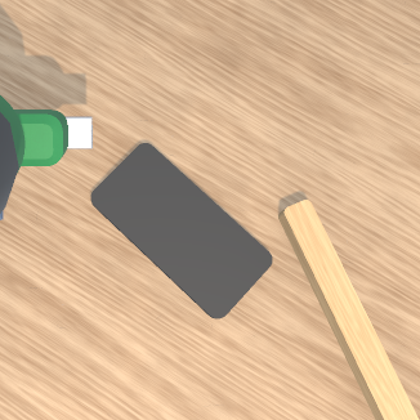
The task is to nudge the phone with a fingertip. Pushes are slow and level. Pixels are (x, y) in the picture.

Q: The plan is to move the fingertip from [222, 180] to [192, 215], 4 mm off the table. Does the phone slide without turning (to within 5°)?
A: Yes.
